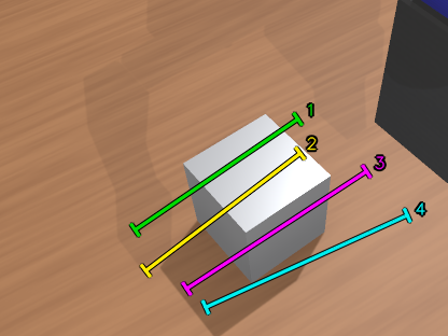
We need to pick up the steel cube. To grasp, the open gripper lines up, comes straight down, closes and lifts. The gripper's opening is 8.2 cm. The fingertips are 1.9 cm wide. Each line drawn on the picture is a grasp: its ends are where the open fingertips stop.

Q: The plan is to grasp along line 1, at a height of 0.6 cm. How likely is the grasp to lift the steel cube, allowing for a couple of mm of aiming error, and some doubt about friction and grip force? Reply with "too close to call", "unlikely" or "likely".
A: unlikely
